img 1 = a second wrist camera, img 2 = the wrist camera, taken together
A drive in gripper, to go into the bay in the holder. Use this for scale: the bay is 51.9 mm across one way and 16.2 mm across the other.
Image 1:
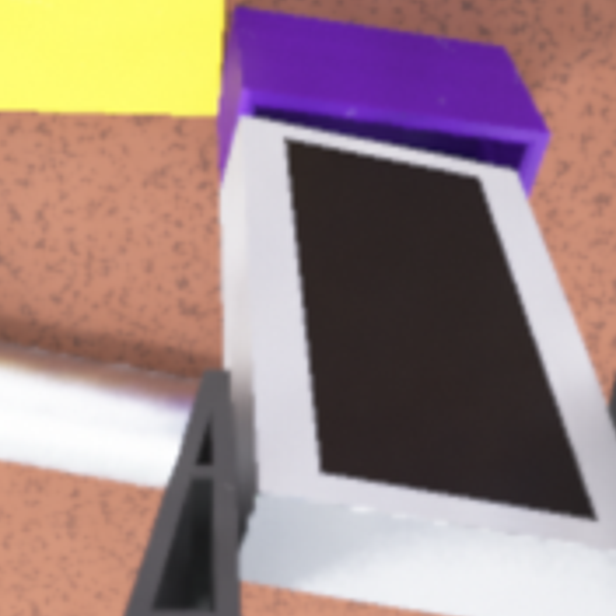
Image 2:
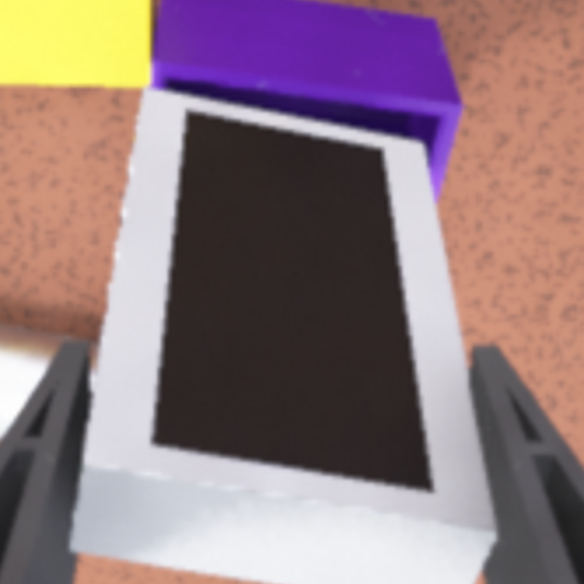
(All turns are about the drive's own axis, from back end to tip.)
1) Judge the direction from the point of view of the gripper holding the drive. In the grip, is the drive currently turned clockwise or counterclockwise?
Clockwise
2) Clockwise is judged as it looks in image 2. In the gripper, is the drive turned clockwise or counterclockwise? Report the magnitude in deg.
12° clockwise
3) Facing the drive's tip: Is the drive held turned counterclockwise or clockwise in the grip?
Counterclockwise
